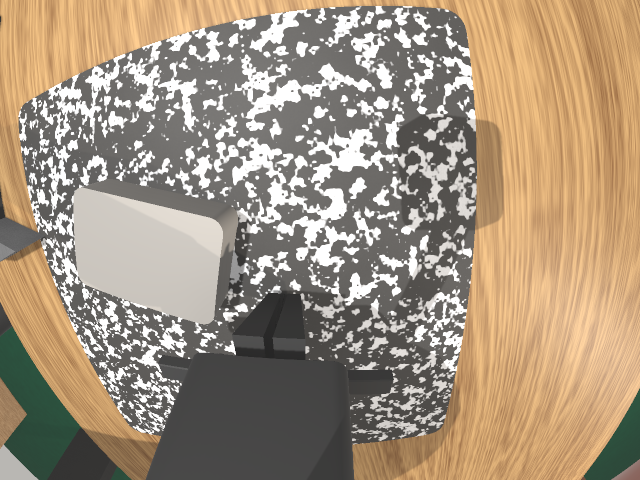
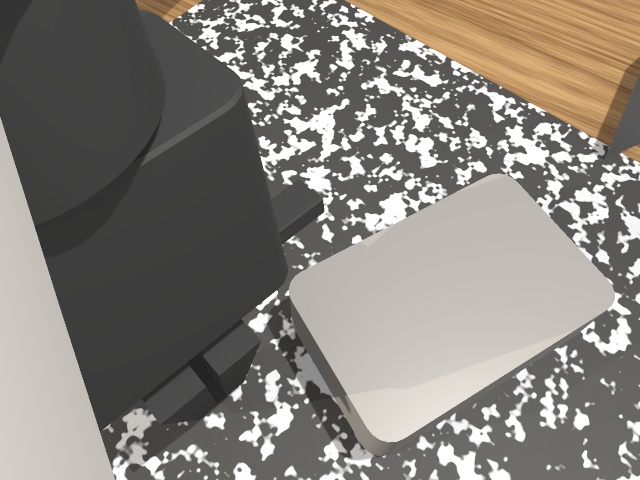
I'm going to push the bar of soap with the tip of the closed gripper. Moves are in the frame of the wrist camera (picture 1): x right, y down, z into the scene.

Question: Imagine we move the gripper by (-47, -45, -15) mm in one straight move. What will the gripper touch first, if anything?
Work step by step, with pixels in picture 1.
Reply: Path of the gripper's tip: (284, 300) to (187, 211)
Height above the table: 4 mm to 4 mm
After 24 mm, a finger hits the bar of soap at (217, 271).
Answer: The bar of soap

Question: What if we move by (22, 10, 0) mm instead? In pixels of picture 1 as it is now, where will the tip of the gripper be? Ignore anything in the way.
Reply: (328, 319)
